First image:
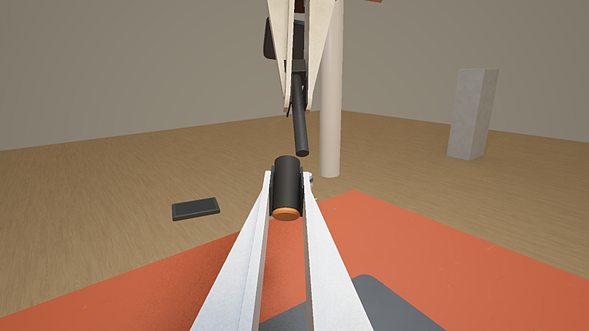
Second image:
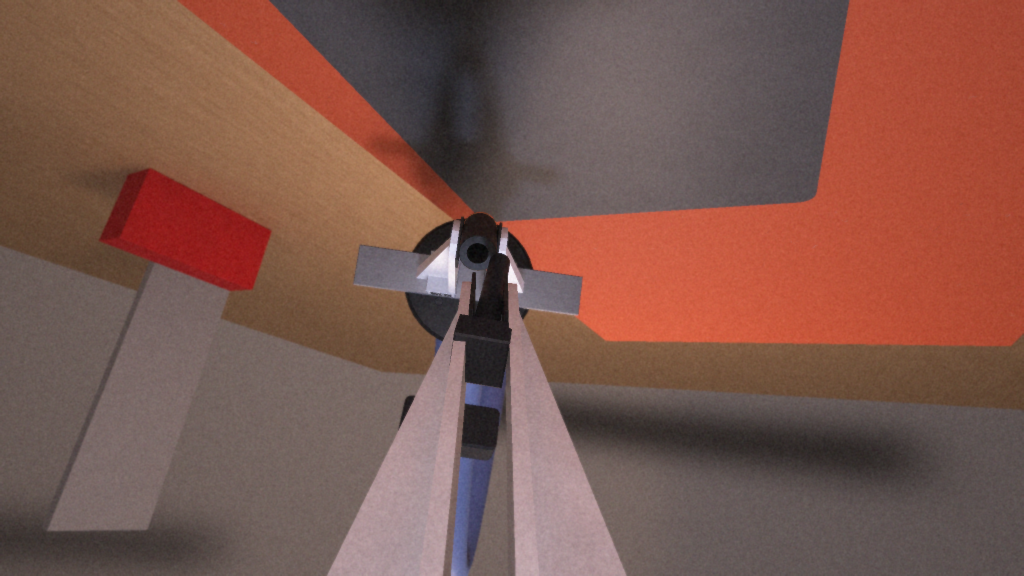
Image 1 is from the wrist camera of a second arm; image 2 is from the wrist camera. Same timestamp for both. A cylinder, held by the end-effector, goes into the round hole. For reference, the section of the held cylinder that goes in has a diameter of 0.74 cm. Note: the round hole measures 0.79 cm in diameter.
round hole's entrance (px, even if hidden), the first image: (287, 161)
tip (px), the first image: (302, 153)
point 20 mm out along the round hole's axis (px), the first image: (288, 131)
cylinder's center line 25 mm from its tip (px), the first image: (298, 116)
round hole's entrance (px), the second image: (477, 253)
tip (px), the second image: (499, 262)
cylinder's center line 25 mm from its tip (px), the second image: (493, 292)
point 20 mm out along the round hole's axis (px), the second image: (475, 274)
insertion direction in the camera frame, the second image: [-0.02, -0.41, 0.91]
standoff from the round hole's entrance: 5.0 mm
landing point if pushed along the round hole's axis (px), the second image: (499, 257)
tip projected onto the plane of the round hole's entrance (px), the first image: (302, 161)
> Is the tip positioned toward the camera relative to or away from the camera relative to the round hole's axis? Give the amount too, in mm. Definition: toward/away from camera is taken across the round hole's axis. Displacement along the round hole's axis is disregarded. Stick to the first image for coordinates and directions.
0.2 mm toward
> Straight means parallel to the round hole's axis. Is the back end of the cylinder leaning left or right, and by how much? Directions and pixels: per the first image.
Left, 5°
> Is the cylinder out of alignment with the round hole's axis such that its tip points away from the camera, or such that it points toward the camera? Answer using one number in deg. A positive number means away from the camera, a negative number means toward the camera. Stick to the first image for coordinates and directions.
+1
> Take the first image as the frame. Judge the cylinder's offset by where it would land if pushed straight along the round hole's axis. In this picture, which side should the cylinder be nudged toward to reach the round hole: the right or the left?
It should be nudged toward the left.
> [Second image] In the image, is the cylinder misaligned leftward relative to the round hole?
No
